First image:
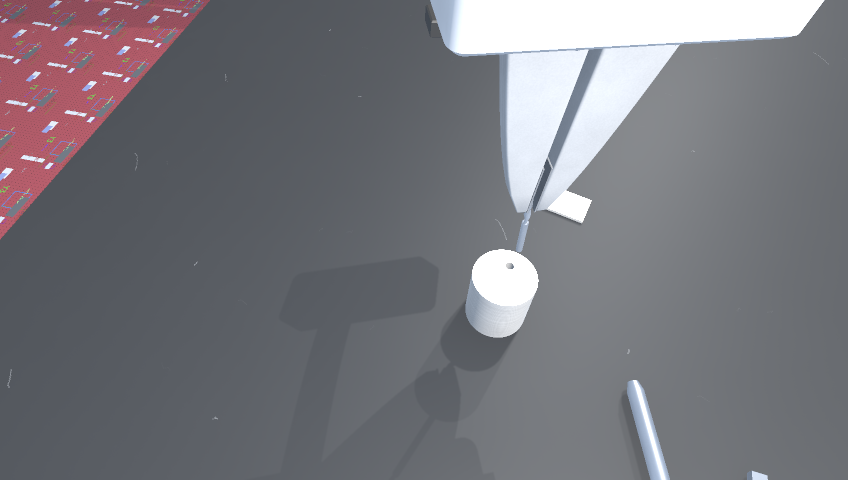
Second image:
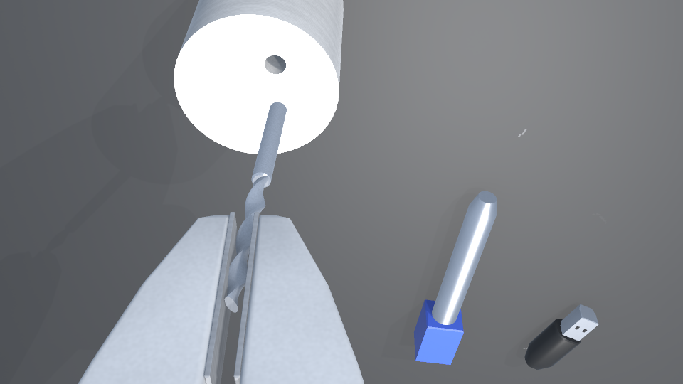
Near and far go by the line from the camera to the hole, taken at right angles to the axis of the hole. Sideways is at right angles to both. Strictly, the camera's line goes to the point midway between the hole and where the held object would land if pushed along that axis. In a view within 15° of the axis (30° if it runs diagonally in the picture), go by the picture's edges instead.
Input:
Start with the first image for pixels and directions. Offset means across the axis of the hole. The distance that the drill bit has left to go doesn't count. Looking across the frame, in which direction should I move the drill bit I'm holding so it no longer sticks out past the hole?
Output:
To the left.

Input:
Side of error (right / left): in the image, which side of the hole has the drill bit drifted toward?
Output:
Right

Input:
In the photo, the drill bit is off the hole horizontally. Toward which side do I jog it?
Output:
The left side

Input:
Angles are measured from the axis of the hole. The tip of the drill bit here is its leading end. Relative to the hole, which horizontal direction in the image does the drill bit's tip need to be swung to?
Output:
Left
